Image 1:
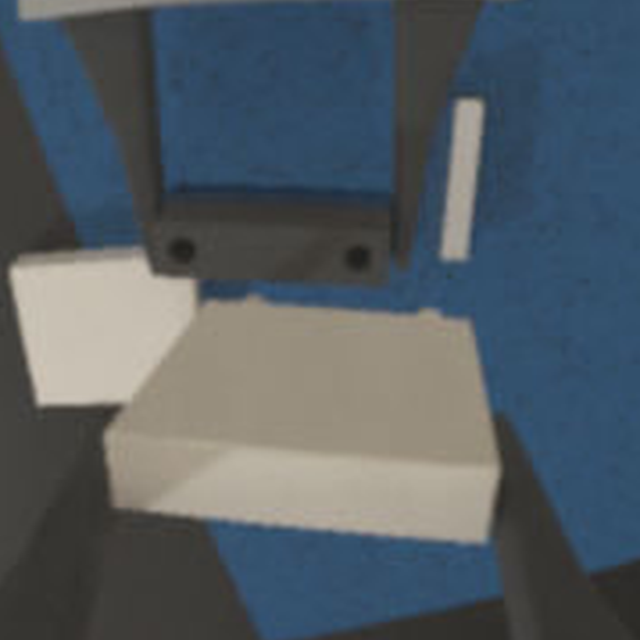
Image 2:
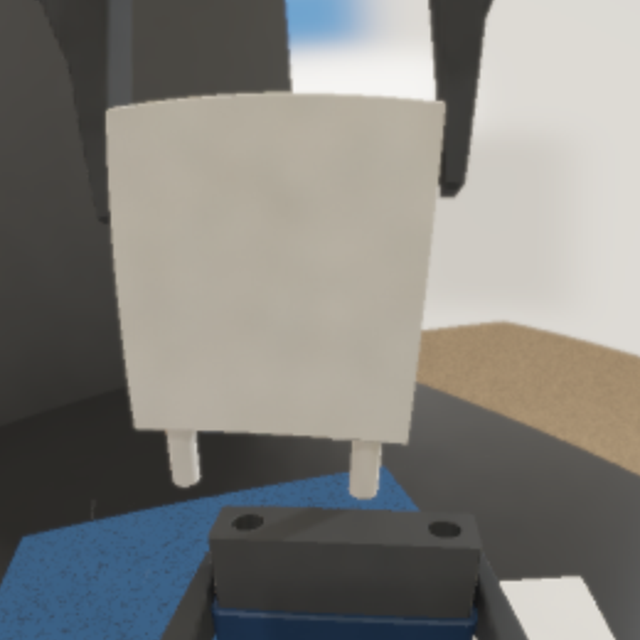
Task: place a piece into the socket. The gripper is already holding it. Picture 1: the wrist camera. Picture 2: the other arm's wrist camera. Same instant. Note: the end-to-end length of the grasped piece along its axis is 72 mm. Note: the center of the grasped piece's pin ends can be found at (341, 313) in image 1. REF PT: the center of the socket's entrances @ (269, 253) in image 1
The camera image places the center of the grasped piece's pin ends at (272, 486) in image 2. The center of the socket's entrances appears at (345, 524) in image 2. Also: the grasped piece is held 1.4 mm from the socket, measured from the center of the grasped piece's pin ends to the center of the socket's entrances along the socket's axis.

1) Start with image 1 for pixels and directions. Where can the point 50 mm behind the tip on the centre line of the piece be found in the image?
(315, 416)
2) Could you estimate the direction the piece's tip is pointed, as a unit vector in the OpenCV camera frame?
[0.12, -0.43, 0.89]
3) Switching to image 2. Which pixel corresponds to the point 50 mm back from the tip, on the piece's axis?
(270, 227)
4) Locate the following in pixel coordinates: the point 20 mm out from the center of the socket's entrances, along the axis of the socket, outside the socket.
(345, 418)
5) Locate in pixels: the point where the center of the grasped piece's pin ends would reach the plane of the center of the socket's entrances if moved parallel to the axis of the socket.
(273, 492)
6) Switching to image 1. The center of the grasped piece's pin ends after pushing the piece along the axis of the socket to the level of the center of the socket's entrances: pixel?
(341, 310)
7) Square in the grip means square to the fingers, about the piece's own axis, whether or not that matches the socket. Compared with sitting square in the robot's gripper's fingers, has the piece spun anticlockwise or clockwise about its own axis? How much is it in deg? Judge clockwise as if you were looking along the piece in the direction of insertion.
Clockwise, 0.7°
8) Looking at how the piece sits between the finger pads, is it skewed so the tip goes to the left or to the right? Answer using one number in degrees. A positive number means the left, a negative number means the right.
-6.0
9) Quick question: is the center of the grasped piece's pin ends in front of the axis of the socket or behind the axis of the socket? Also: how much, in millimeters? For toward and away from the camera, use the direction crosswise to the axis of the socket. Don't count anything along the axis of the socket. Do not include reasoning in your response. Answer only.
Behind, 10 mm
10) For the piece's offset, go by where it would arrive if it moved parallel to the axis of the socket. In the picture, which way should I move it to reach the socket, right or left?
left
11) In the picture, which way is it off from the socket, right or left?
right
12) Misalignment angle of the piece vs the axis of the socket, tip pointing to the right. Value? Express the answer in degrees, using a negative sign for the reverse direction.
4.0
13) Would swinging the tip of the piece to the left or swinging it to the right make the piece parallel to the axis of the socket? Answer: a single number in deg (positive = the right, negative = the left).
-4.0
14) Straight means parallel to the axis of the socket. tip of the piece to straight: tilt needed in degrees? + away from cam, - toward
-6.4°
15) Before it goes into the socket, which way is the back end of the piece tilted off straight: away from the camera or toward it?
The back end is tilted 6.4° toward the camera.
